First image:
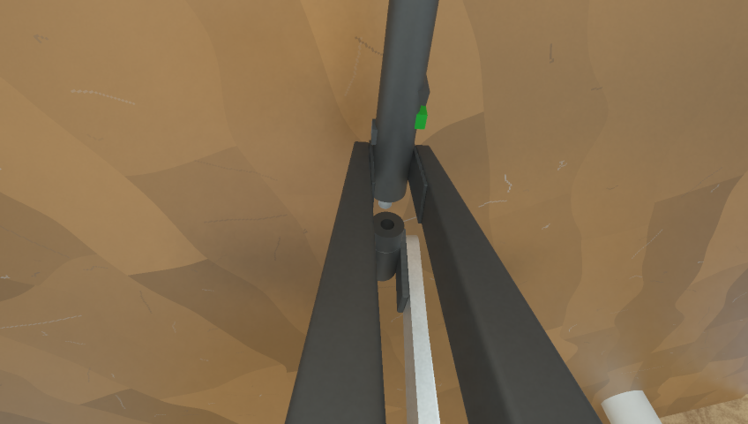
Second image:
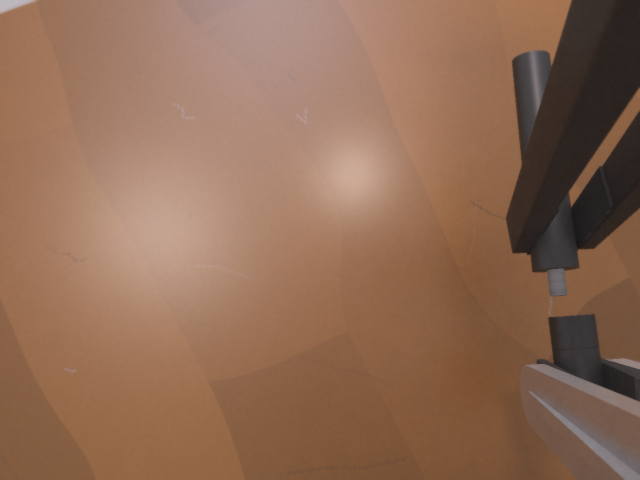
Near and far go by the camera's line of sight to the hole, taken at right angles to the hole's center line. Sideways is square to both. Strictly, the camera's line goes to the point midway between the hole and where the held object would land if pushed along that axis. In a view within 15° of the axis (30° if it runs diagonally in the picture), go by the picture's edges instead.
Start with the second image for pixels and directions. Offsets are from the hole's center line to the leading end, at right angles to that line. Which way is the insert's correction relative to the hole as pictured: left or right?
Right
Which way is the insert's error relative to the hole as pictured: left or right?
Left
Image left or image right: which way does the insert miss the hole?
Image left
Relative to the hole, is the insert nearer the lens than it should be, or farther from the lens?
Farther
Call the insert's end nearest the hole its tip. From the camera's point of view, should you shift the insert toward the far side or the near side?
The near side
